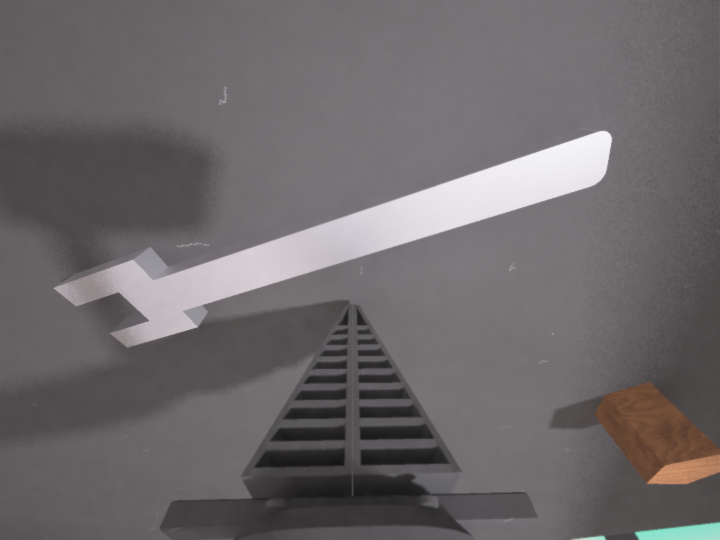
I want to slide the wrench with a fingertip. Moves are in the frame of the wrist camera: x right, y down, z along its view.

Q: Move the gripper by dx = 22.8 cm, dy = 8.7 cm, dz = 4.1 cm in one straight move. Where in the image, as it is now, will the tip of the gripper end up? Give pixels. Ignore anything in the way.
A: [695, 435]

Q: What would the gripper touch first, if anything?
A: The pentagonal wooden block
